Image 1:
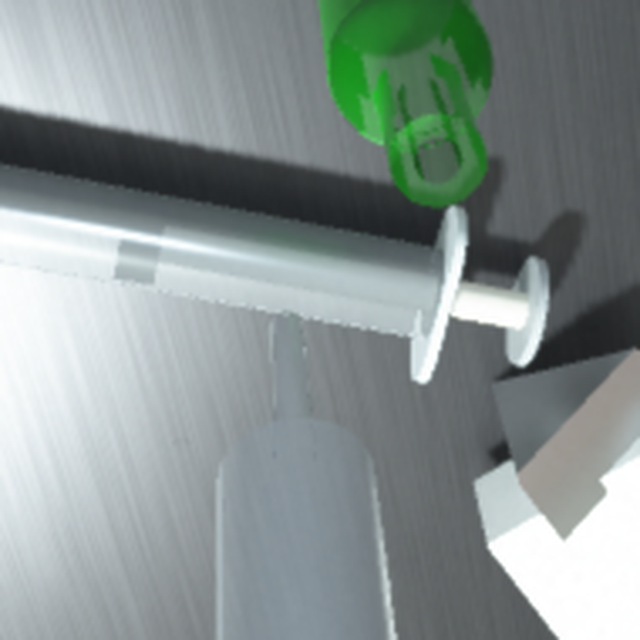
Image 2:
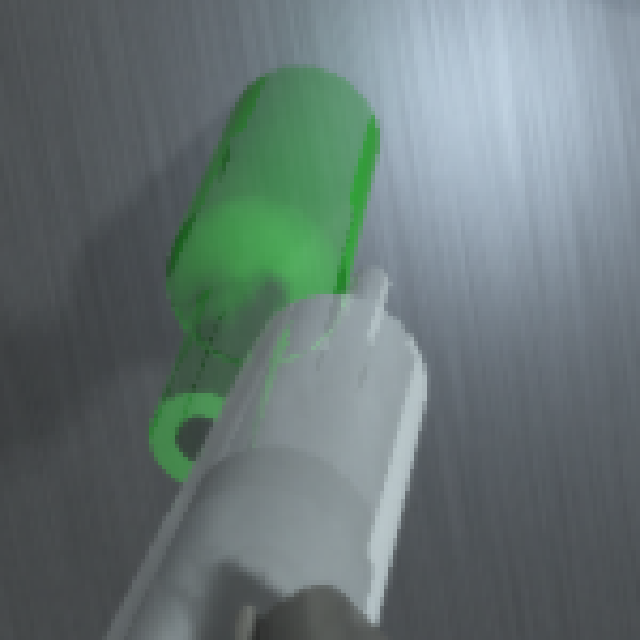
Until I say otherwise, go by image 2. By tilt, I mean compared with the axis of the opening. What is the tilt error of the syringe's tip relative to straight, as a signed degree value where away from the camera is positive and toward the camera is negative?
+9°

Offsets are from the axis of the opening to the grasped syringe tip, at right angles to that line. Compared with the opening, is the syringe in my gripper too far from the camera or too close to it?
It's too close to the camera.

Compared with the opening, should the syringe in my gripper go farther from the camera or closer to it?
It should go farther from the camera.

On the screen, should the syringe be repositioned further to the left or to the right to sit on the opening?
It should be repositioned further to the left.

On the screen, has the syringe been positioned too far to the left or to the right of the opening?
It has been positioned too far to the right.

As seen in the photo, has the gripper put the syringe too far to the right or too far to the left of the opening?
It has put it too far to the right.

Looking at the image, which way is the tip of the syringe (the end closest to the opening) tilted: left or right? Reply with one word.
right

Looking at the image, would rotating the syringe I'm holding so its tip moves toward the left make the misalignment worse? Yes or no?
No

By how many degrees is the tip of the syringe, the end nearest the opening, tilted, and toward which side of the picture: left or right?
3° to the right
